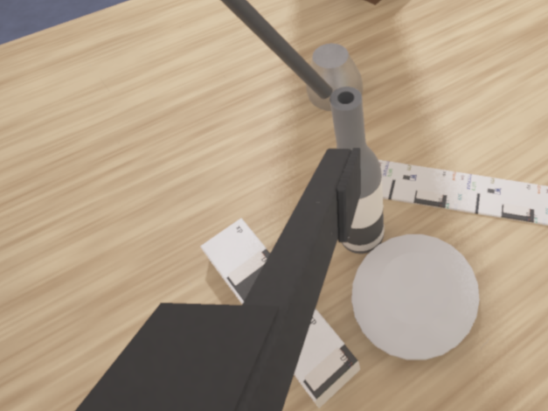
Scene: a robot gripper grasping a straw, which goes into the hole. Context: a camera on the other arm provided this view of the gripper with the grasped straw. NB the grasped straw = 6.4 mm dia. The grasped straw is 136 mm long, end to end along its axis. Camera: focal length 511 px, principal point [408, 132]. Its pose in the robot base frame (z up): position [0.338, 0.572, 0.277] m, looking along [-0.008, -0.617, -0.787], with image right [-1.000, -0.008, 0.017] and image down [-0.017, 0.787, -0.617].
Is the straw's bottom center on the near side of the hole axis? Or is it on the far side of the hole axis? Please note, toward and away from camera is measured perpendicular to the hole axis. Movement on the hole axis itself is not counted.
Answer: Far side
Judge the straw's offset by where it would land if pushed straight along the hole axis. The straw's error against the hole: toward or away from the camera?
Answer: Away
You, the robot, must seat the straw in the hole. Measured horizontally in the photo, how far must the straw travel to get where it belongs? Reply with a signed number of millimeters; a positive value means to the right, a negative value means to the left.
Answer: +7.6 mm
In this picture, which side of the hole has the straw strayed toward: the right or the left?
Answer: It has strayed toward the left.
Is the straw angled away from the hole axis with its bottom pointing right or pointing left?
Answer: Right
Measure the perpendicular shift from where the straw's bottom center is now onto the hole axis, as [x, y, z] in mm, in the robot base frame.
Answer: [-7.9, 1.0, 0.0]
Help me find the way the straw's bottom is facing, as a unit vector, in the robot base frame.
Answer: [-0.47, -0.04, -0.88]
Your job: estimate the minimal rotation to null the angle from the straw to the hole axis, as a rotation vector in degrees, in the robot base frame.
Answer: [2, -28, 0]
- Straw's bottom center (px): [326, 92]
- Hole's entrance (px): [345, 97]
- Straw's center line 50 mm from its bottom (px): [241, 8]
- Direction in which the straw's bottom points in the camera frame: [0.46, 0.52, 0.72]
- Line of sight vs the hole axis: 42°
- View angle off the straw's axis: 53°
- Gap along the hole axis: 1.7 mm
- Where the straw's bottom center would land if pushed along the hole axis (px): [326, 95]
